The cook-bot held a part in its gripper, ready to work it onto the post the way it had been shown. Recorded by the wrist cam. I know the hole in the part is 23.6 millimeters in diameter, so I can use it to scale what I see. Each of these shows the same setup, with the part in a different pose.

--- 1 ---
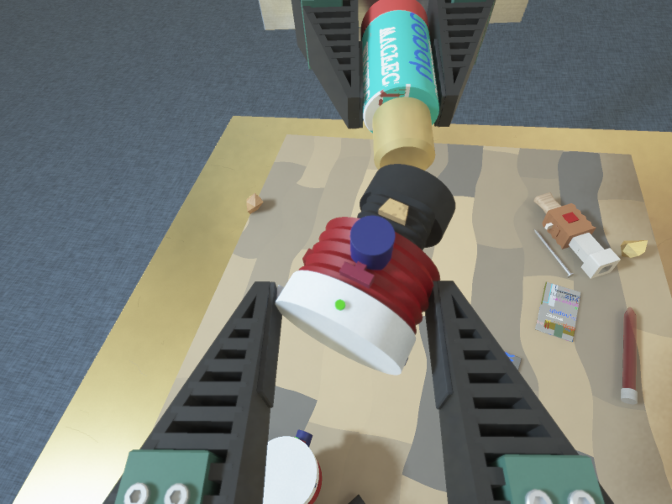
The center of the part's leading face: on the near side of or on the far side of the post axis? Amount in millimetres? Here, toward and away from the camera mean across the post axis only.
2.6 mm to the near side

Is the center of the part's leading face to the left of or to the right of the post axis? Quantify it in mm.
2.2 mm right

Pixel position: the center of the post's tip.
(404,163)

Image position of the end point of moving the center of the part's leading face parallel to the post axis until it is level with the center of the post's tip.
(410,157)

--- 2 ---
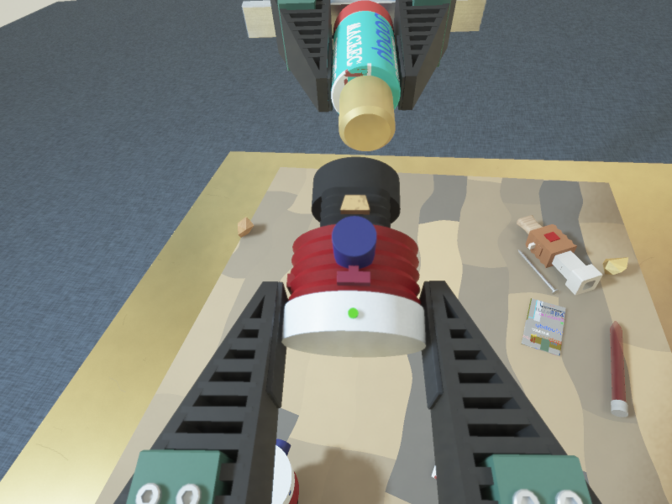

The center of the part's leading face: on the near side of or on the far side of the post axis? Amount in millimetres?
3.3 mm to the near side

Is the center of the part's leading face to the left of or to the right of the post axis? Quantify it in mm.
4.4 mm left

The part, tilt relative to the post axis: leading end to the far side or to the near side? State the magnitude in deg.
10° to the near side

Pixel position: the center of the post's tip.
(367,133)

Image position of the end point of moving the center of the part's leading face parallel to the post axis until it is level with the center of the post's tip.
(355,126)

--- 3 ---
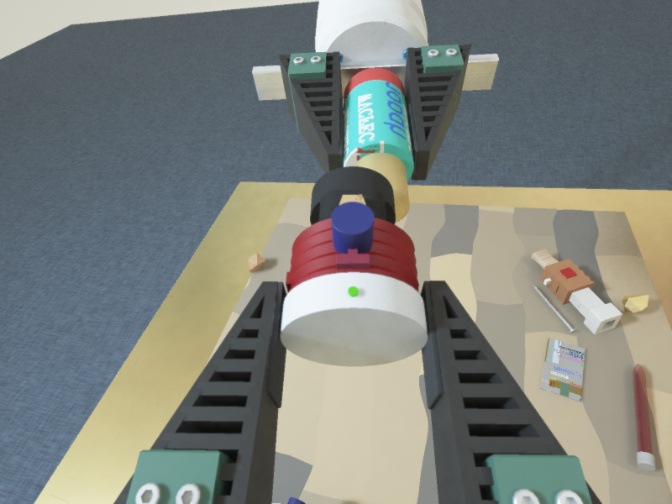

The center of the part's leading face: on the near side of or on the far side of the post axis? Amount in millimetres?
10.7 mm to the near side

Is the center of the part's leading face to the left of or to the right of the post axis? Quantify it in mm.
10.2 mm left

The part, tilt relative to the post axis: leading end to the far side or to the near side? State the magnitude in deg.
0°

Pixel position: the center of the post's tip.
(380,212)

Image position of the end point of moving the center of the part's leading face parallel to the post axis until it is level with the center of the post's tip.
(352,193)

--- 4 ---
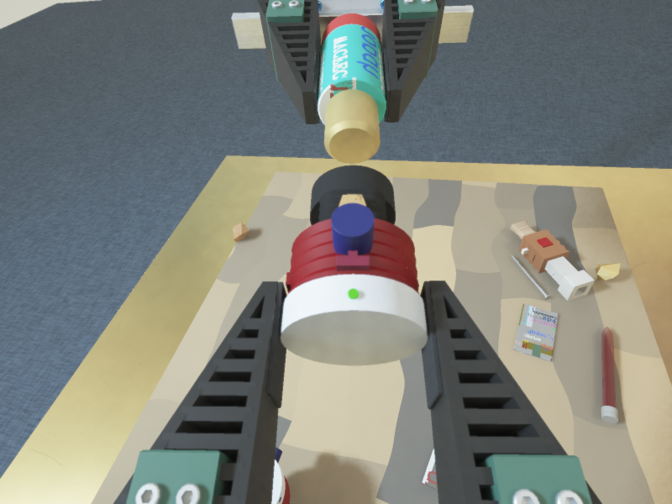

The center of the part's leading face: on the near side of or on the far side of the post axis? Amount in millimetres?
0.0 mm

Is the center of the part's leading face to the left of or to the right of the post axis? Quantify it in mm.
0.0 mm

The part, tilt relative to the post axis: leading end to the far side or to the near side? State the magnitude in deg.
0°

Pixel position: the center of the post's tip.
(352,146)

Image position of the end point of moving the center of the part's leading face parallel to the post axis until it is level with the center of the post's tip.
(352,146)

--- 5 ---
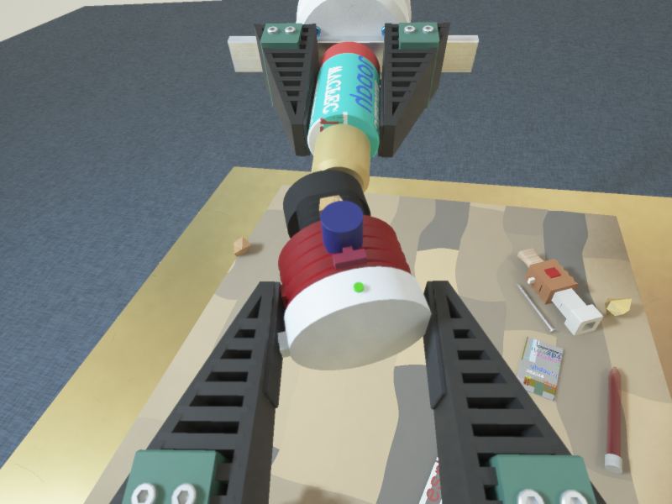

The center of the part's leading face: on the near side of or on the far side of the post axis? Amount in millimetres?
0.7 mm to the far side

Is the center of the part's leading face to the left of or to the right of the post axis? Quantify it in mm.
5.3 mm left

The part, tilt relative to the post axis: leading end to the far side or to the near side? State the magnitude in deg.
4° to the far side

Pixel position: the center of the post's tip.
(339,184)

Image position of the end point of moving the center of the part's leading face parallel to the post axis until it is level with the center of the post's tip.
(325,184)

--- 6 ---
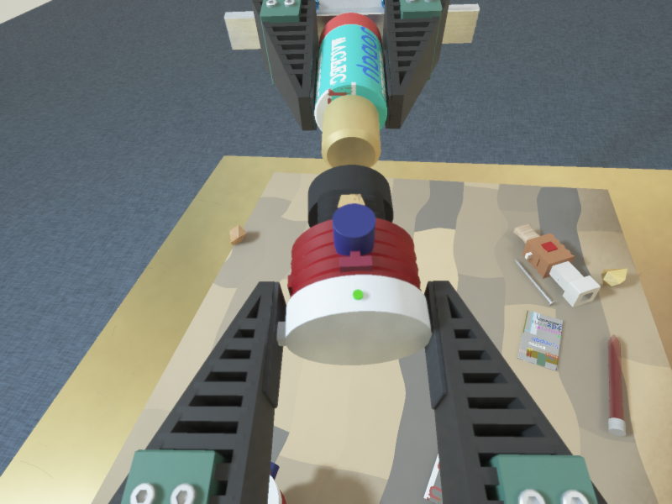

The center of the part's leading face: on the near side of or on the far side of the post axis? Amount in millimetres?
4.3 mm to the far side

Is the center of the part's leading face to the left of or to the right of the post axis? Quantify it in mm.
0.8 mm left

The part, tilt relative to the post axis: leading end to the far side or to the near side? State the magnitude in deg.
0°

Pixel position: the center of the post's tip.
(351,156)

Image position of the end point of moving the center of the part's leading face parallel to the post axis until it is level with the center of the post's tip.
(349,164)

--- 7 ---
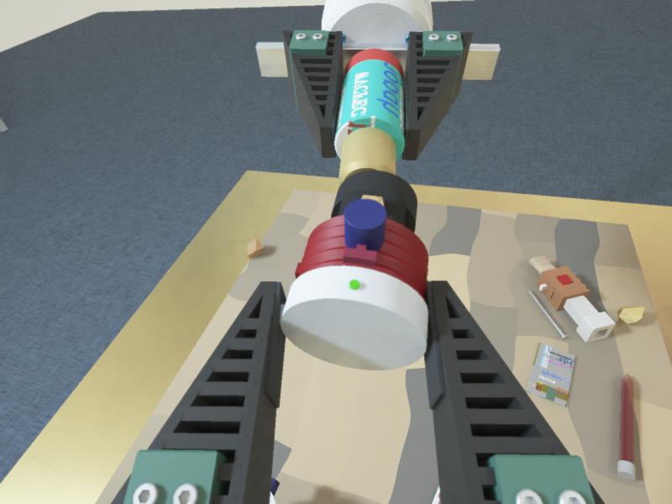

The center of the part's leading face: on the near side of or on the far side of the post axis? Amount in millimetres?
2.7 mm to the near side

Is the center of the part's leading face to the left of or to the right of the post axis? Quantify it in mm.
3.9 mm right

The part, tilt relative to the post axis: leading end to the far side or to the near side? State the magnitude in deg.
3° to the far side

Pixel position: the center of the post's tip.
(366,185)

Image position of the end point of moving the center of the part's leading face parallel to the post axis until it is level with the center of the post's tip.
(377,180)

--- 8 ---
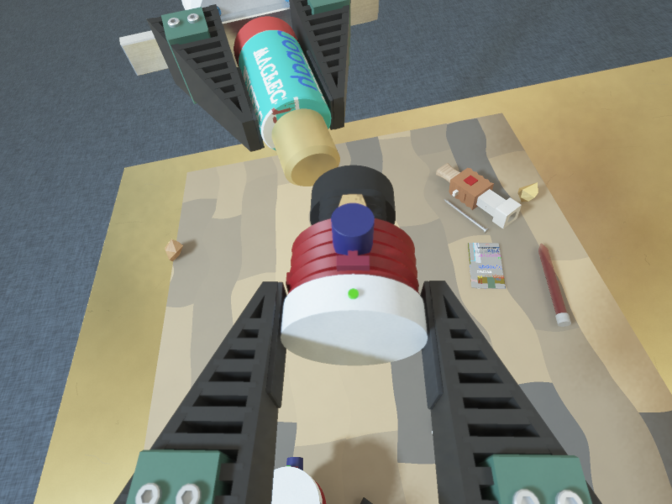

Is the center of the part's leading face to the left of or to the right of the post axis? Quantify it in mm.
9.5 mm right

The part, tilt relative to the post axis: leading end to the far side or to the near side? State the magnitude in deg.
11° to the far side

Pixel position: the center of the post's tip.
(314,170)

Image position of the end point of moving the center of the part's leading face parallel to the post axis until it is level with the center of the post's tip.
(338,161)
